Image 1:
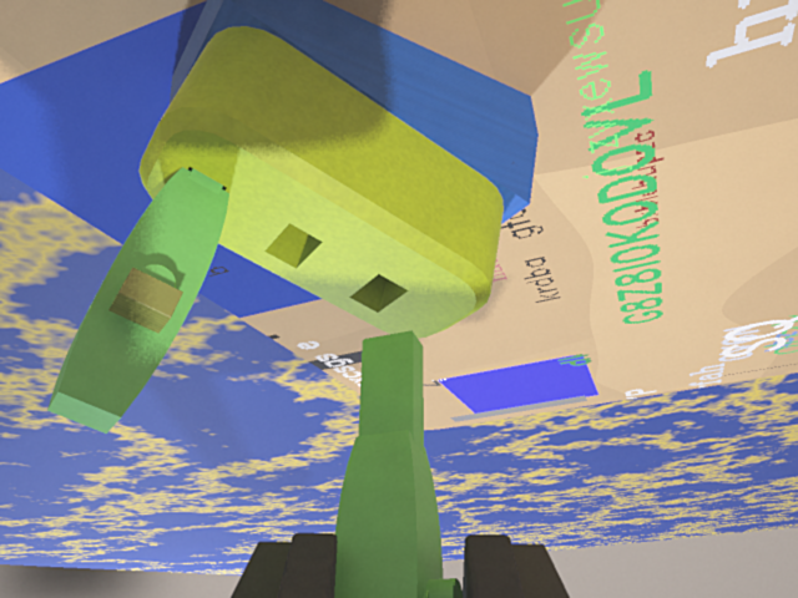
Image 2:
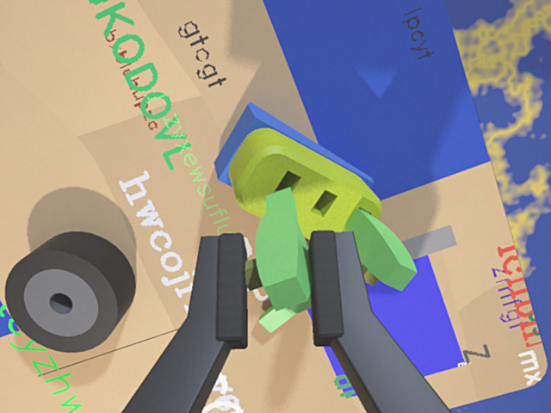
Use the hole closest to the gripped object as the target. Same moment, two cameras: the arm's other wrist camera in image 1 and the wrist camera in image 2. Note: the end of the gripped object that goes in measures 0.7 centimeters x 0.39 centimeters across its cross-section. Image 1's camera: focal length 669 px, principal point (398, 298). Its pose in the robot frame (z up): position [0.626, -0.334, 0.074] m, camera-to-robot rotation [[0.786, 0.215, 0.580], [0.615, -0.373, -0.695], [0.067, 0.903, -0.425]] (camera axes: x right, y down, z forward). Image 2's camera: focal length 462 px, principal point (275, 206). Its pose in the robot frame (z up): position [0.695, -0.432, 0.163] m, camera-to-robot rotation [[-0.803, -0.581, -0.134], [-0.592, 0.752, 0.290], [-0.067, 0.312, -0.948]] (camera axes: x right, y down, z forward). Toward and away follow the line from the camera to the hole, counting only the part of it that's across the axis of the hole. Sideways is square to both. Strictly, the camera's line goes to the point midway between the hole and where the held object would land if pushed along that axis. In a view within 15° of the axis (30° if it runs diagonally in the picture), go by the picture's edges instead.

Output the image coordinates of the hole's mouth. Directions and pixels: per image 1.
(378, 294)
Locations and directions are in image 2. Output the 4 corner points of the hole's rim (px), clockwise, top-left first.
(287, 170), (301, 177), (287, 199), (273, 193)
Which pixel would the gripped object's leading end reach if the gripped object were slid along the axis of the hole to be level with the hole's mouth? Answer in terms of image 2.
(275, 186)
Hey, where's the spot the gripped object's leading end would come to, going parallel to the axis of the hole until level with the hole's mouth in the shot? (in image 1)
(403, 298)
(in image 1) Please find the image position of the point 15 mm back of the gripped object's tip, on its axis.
(391, 451)
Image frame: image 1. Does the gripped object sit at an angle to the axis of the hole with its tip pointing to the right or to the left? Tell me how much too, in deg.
11° left
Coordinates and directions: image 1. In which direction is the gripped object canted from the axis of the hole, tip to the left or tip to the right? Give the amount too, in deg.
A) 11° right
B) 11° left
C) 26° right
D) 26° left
B
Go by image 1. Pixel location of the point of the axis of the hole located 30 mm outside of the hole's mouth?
(320, 506)
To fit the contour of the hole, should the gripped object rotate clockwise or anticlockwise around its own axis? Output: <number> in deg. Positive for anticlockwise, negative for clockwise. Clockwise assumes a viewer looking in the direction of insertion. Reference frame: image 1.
36
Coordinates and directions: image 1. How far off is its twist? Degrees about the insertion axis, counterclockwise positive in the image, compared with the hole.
-36
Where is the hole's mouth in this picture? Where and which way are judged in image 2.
(287, 185)
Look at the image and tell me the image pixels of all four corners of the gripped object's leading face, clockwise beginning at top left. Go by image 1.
(362, 338), (413, 329), (423, 343), (373, 352)
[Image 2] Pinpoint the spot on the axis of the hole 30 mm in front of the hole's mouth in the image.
(316, 239)
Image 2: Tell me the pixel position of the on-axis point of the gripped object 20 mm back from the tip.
(282, 232)
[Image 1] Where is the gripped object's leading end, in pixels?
(392, 341)
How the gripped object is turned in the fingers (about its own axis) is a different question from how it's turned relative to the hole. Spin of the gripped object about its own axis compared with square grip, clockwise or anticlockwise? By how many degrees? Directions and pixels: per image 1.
20° anticlockwise
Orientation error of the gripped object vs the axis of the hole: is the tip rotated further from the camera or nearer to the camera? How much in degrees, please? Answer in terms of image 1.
1° nearer
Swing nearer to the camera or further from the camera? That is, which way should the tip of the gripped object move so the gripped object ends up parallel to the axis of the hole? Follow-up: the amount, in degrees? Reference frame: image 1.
1° further
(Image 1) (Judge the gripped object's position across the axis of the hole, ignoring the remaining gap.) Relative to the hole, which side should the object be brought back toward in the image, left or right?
Left
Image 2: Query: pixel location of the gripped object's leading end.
(280, 197)
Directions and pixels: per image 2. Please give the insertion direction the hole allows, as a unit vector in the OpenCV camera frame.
[-0.20, -0.46, 0.87]
